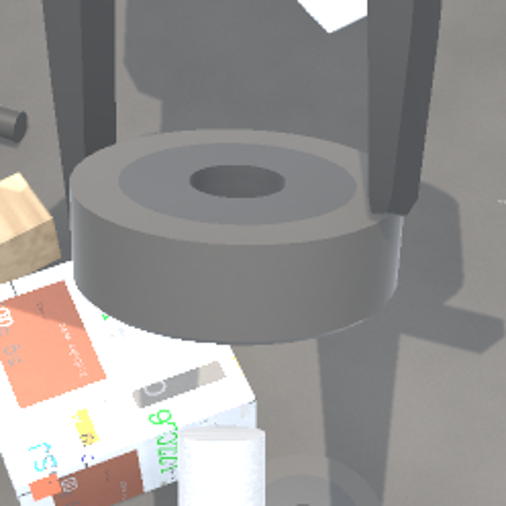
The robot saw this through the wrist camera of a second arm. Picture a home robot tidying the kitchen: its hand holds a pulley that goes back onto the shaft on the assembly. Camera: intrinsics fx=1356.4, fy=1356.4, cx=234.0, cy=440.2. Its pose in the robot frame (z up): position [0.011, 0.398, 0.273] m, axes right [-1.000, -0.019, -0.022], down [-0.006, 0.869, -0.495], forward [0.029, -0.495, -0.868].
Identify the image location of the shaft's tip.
(221, 433)
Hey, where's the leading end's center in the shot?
(234, 276)
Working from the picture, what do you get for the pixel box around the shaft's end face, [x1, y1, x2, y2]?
[177, 425, 265, 441]
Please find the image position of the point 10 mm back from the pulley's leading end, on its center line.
(237, 189)
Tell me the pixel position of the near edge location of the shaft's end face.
(221, 441)
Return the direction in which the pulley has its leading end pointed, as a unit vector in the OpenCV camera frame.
[-0.03, 0.86, 0.51]
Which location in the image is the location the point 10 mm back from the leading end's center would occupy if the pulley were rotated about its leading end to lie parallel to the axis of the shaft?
(234, 184)
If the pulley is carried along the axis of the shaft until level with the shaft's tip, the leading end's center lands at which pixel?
(234, 421)
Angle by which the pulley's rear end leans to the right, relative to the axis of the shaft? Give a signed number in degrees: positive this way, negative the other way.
1.5
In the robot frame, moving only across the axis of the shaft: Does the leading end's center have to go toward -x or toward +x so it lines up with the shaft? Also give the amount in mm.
1.2 mm +x
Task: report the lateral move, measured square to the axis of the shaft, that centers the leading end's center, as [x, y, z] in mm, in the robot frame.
[1.2, 4.5, 5.2]
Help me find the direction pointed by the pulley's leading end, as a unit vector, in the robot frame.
[0.04, 0.50, -0.87]
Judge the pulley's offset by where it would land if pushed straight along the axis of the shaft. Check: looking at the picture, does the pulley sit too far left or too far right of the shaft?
Too far right
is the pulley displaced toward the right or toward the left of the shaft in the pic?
toward the right
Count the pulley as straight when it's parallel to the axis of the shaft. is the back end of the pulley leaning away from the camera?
no
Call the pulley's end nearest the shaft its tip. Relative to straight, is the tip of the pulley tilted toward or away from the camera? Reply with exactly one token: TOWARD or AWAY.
AWAY
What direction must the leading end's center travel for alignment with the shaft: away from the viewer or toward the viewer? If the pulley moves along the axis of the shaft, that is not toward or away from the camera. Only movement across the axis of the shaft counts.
Toward
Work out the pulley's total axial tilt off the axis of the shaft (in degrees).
19.5
